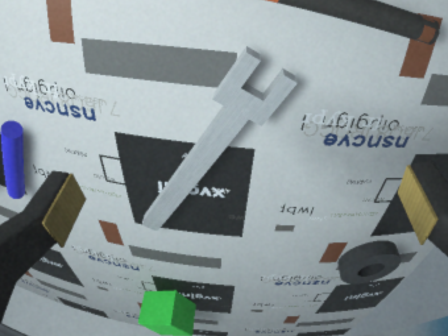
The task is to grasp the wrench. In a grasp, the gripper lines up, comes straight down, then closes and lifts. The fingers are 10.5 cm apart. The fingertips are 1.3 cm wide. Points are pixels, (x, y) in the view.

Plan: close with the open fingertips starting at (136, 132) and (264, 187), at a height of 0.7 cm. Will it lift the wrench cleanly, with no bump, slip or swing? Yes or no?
Yes
